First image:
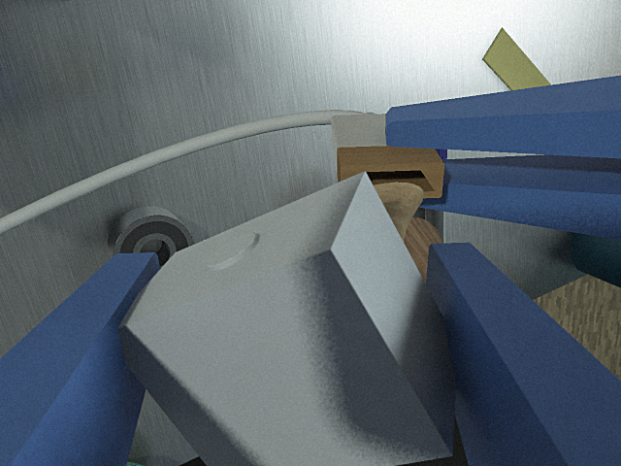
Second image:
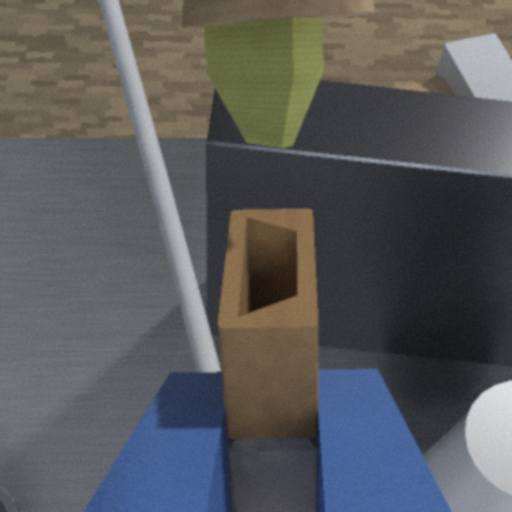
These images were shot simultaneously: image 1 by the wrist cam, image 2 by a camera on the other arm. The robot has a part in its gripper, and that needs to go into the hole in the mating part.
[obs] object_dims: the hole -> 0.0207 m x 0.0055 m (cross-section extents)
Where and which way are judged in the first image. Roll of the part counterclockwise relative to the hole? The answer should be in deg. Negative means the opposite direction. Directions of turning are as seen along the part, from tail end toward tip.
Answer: +28
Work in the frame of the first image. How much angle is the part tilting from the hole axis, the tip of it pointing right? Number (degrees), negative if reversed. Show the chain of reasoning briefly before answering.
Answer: Tip at (355, 196)
50 mm back along its center line: (293, 340)
If it were straight, that would be at (386, 339)
The difference has a component of 89.8 px left
At about 6.8 px/mm, that's 89.8 / 6.8 = 13.2 mm
Its tail end leans asin(13.2 / 50) = 15° that way, so its tip points right
Answer: +15
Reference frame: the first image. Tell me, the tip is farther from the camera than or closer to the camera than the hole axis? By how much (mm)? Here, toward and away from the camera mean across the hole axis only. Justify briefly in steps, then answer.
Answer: The first image: tip at (355, 196), hole at (391, 182)
The second image: tip at (272, 144), hole at (270, 261)
Let g be the gap along the axis, d the offset away from the first image's camera, and s the offset to the right in the first image
s ≈ -8.8 mm
In the first image it looks 0.2 mm out along the axis: 0.41 g + 0.91 d + 0.07 s = 0.2
In the second image it looks 11.9 mm out along the axis: 0.88 g - 0.12 d - 0.46 s = 11.9
Solving: g = 8.5 mm, d = -2.9 mm
Answer: 2.9 mm closer
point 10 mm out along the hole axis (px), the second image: (266, 166)
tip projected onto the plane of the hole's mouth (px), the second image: (274, 220)
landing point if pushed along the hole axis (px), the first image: (352, 181)
